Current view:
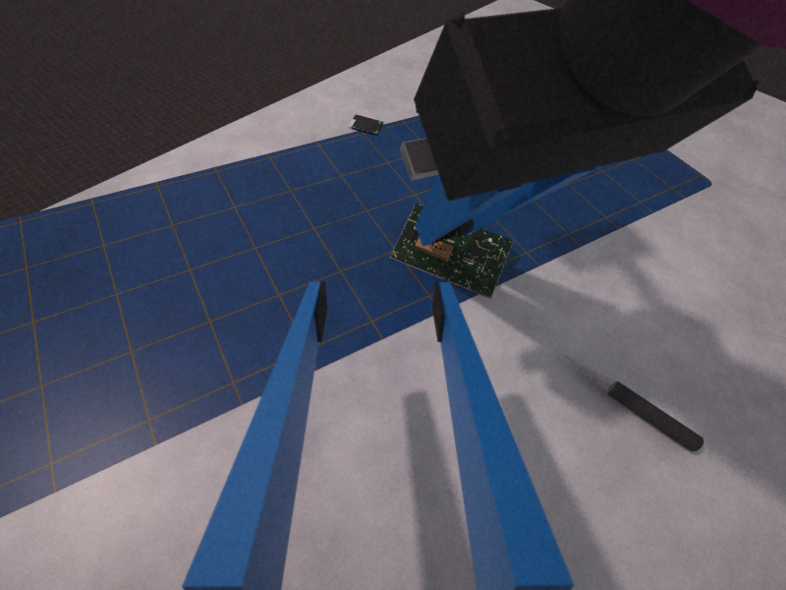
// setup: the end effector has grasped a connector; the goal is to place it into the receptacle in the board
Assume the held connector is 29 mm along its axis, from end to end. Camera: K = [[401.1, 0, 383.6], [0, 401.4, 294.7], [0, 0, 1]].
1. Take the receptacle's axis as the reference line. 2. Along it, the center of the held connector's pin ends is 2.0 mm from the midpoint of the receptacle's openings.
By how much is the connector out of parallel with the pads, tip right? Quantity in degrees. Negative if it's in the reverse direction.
+11

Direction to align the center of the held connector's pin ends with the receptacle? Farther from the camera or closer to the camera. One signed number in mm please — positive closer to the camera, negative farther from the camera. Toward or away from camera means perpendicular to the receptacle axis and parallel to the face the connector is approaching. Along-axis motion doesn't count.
+3

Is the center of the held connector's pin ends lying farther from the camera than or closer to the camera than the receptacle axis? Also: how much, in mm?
farther, 3 mm

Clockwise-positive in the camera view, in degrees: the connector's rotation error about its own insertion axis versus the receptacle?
-43°

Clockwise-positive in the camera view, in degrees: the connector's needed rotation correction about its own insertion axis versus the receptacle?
43°

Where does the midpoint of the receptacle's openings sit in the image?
[434, 246]

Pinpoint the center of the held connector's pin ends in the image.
[439, 241]

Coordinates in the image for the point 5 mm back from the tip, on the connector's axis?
[440, 239]

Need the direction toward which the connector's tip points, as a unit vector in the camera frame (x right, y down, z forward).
[0.05, 0.29, 0.96]

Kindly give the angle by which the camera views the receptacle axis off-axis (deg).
24°

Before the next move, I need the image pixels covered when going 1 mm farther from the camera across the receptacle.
1.2

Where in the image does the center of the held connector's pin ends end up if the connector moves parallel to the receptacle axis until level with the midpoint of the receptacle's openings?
[439, 242]
